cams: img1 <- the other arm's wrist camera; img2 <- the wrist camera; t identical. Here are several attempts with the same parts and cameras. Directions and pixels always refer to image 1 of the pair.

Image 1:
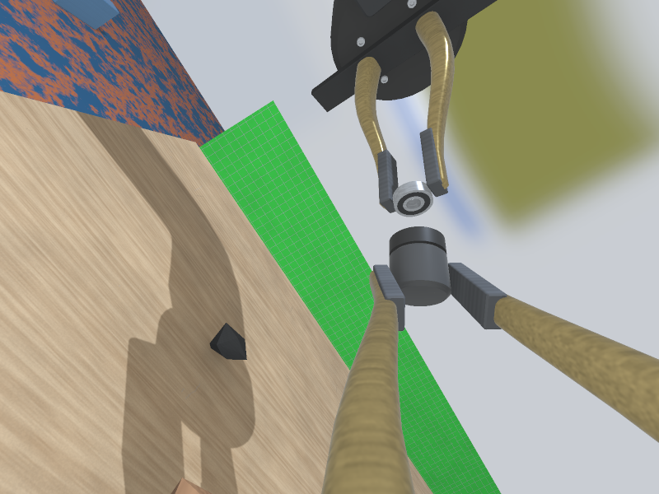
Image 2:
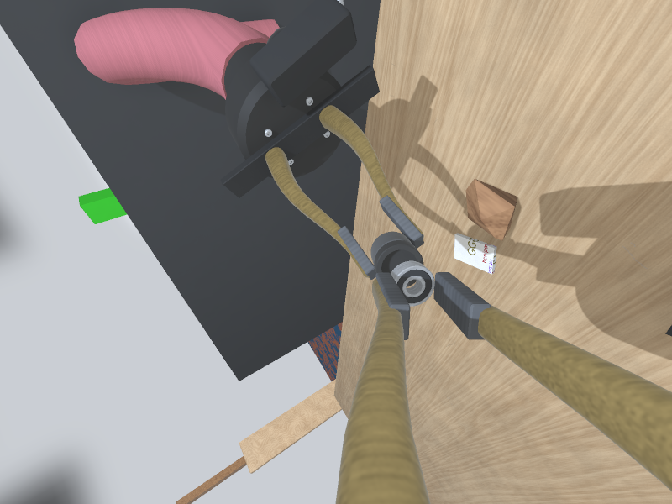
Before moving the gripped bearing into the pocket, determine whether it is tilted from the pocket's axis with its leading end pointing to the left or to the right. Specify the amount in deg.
7.3° right

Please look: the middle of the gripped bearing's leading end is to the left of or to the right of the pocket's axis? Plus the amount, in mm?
0.2 mm left

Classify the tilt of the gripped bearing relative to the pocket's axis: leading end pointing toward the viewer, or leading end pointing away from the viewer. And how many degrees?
2.6° toward

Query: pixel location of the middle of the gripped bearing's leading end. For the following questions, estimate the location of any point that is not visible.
(413, 204)

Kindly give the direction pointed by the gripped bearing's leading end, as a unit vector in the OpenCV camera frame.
[0.00, 0.81, -0.59]

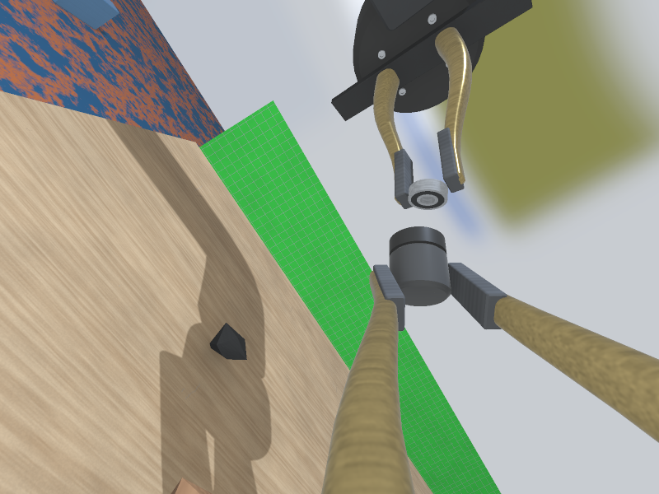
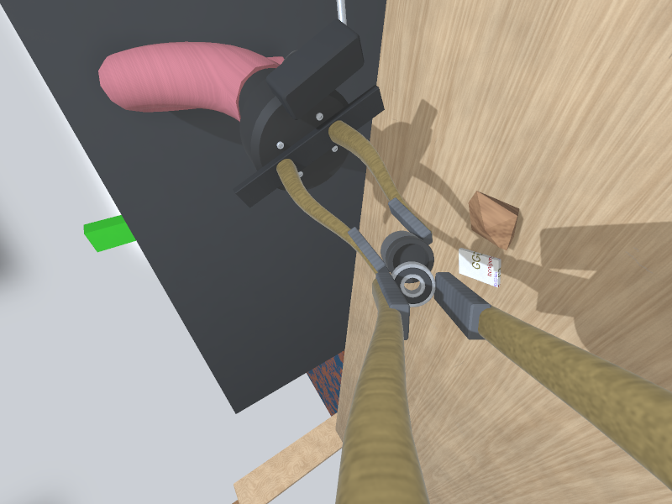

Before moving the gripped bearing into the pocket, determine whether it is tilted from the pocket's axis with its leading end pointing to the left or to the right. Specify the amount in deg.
7.4° left

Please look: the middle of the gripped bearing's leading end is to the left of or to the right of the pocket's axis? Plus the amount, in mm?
5.7 mm right

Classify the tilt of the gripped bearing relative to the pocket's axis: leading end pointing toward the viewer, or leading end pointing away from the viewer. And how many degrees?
7.9° away

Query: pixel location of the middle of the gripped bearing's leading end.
(427, 200)

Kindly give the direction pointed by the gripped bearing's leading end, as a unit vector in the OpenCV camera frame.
[-0.19, 0.91, -0.37]

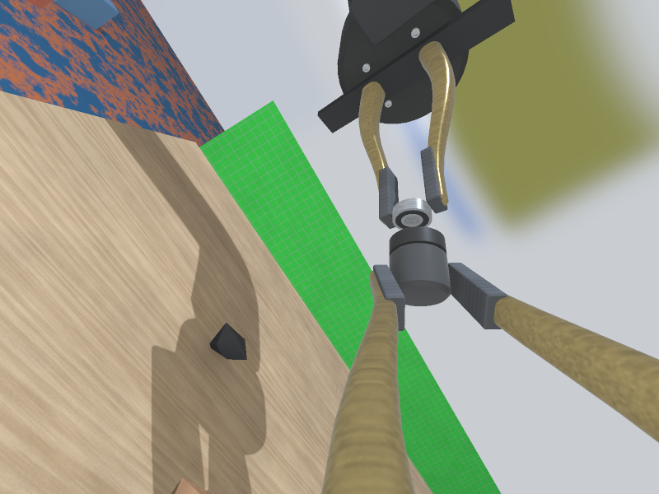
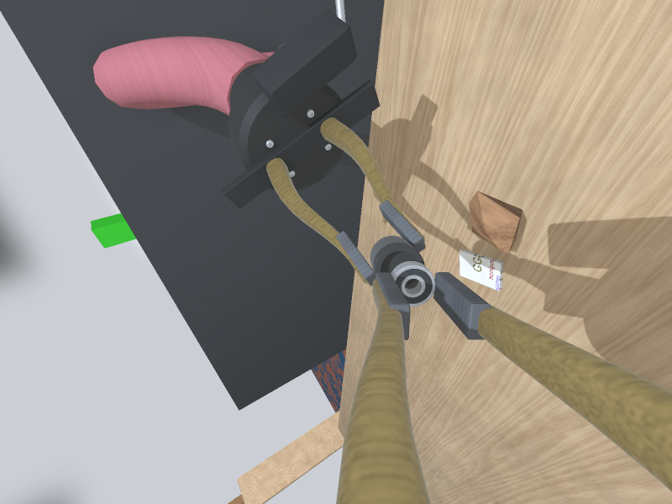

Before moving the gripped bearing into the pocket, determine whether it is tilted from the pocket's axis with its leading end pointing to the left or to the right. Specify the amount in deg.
1.3° left

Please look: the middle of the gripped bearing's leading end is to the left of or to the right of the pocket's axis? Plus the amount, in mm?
1.3 mm left

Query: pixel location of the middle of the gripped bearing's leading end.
(411, 220)

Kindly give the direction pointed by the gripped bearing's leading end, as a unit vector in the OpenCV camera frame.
[-0.13, 0.84, -0.52]

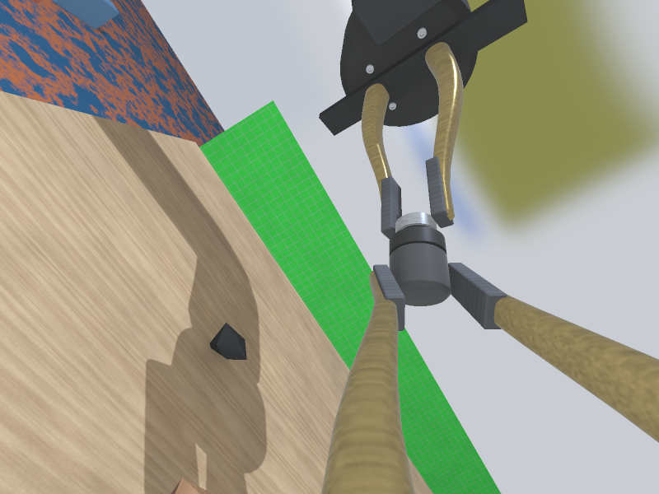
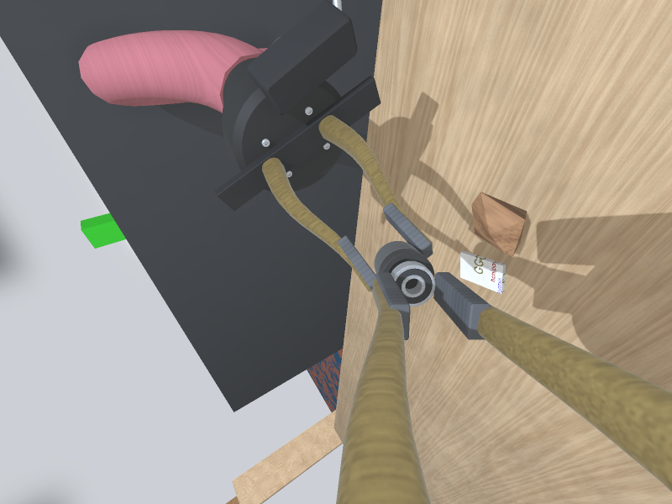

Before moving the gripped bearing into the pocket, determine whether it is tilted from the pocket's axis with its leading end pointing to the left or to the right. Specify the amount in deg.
0.0°

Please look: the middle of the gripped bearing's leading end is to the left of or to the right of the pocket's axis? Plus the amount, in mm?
0.0 mm

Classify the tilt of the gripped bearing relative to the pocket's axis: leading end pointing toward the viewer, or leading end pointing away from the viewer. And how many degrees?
0.0°

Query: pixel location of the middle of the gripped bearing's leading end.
(416, 235)

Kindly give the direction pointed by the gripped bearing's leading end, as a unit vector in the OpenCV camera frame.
[-0.11, 0.84, -0.52]
